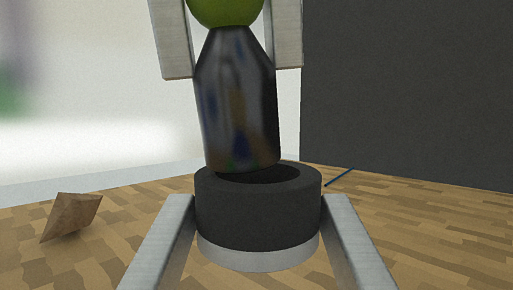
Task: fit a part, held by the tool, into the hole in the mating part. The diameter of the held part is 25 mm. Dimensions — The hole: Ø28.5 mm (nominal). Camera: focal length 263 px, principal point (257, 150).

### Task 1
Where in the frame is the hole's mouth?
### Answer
(257, 171)
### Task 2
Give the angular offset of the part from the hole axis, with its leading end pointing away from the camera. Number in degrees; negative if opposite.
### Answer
8
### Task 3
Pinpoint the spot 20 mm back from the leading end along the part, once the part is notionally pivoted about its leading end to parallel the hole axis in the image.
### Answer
(243, 98)
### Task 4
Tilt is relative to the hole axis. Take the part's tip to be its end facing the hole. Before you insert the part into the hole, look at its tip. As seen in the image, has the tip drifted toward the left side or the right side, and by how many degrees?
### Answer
The right side, 5 degrees
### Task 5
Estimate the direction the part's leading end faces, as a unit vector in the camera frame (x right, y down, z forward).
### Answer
[0.09, 0.95, 0.31]
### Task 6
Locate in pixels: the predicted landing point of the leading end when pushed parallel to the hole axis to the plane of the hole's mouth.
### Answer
(243, 171)
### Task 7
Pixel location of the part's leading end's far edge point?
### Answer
(244, 148)
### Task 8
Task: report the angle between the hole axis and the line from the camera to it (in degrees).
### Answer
75
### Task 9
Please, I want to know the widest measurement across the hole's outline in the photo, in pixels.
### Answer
85
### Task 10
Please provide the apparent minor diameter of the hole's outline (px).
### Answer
22
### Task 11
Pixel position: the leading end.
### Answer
(243, 159)
